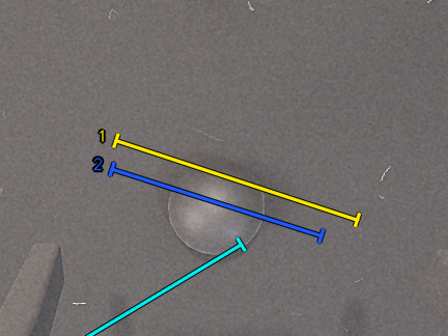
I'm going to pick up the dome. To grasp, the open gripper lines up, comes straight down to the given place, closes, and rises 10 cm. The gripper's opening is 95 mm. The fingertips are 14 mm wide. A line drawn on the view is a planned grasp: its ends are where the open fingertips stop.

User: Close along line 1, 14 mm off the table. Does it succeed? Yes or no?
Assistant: No
